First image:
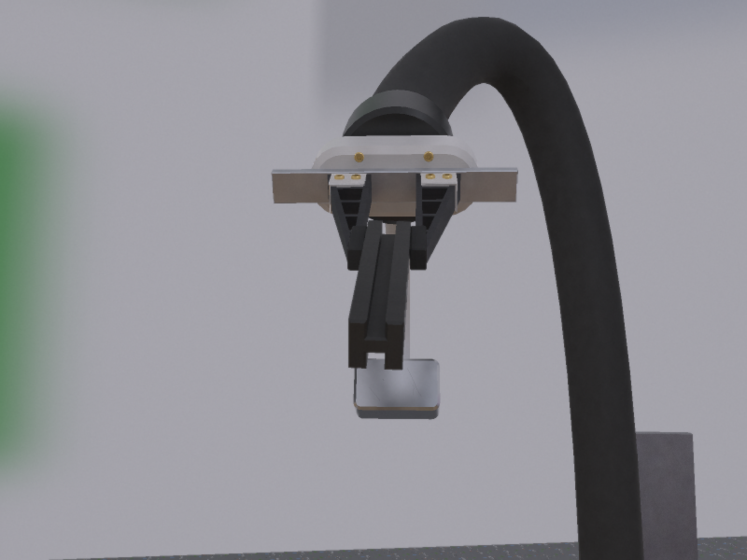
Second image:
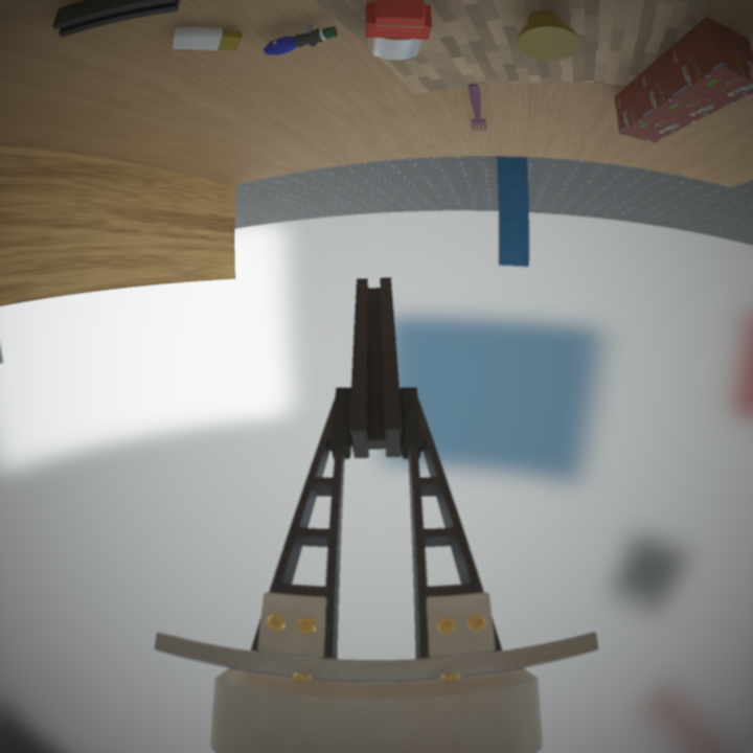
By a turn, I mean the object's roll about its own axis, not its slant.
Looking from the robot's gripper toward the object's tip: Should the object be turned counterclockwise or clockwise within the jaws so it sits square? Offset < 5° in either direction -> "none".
none
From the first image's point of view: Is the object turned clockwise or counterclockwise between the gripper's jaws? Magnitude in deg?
2.2° clockwise
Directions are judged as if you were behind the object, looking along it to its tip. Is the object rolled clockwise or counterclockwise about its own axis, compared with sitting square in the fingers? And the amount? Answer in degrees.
2.2° counterclockwise
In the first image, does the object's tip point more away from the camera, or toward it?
toward
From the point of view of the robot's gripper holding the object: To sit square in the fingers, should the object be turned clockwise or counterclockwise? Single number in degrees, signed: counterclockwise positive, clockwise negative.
-2.2
